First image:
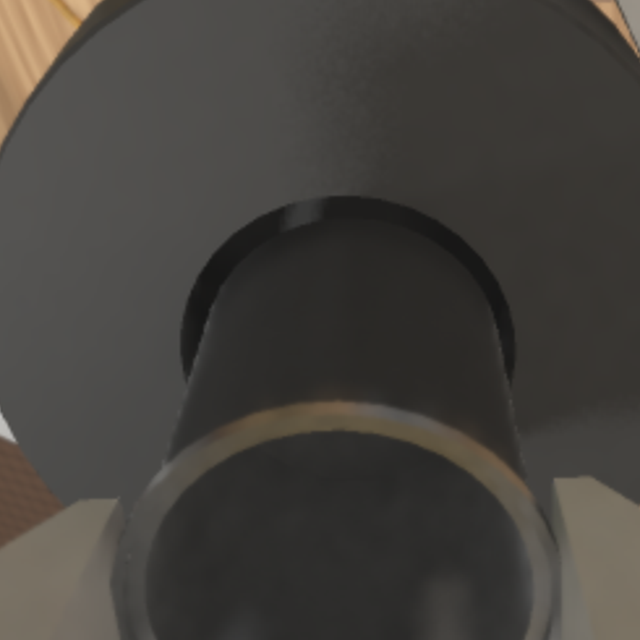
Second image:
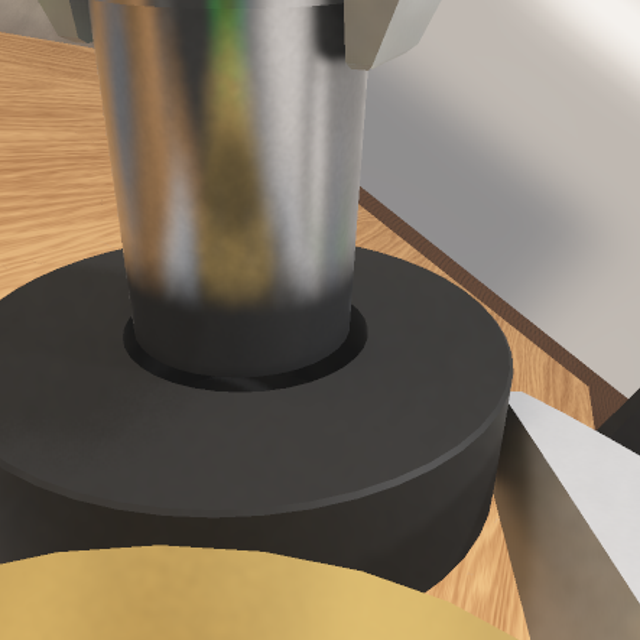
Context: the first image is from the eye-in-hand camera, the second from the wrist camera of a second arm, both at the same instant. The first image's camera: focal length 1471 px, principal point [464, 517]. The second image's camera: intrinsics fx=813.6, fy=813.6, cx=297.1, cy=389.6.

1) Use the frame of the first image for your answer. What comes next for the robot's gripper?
It's lined up and straight, so slide it straight in.
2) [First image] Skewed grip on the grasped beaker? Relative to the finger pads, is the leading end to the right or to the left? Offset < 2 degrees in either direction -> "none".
none
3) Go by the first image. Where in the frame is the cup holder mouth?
[349, 356]
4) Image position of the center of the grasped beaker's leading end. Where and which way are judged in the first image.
[353, 357]
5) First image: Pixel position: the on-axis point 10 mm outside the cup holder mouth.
[346, 398]
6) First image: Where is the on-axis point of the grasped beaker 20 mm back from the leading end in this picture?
[348, 448]
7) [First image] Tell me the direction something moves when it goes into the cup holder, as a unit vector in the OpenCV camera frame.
[-0.04, -0.54, 0.84]
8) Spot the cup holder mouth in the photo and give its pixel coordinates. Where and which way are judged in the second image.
[246, 327]
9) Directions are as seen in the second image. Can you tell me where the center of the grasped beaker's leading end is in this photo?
[242, 322]
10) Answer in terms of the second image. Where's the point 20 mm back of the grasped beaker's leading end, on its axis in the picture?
[238, 193]
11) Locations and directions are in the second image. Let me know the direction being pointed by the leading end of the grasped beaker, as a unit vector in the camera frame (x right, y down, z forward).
[-0.01, 0.85, 0.53]
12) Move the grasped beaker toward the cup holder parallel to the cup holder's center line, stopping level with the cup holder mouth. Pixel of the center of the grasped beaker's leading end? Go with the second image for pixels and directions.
[243, 327]
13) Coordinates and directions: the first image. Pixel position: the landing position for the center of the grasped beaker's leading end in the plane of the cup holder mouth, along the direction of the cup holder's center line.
[353, 354]
